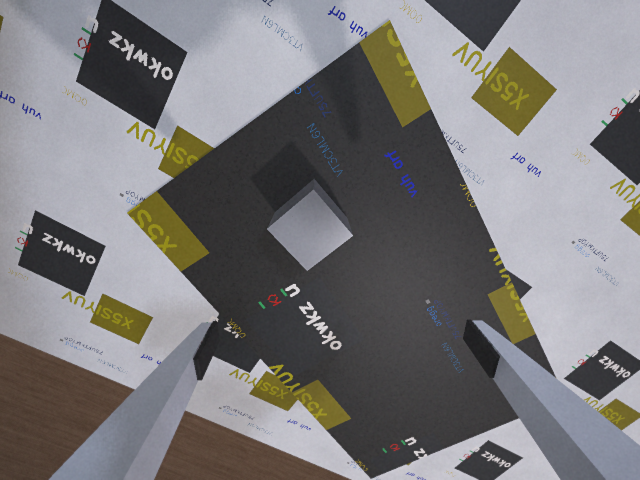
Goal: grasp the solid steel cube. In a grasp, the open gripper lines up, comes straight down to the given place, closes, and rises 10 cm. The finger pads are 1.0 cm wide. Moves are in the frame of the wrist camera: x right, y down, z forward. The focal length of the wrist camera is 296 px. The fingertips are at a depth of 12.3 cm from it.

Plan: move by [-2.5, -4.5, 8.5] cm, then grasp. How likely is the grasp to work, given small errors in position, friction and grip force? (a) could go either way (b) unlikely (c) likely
a

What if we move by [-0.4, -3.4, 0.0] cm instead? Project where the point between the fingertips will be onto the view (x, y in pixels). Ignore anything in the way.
[332, 246]

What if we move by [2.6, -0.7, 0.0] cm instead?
[404, 312]

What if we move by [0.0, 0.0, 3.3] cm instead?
[337, 310]
